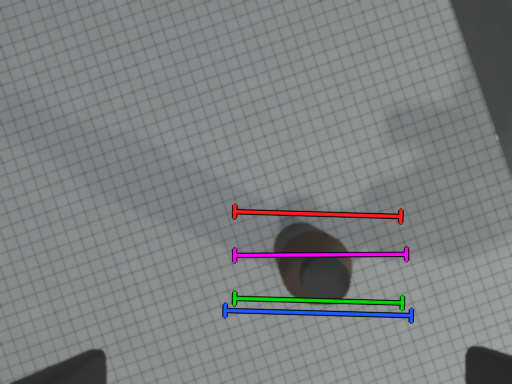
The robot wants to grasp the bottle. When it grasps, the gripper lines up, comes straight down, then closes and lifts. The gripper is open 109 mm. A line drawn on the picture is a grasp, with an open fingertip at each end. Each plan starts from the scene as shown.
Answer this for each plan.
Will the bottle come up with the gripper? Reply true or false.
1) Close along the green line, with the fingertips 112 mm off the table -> false
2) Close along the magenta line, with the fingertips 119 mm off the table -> true
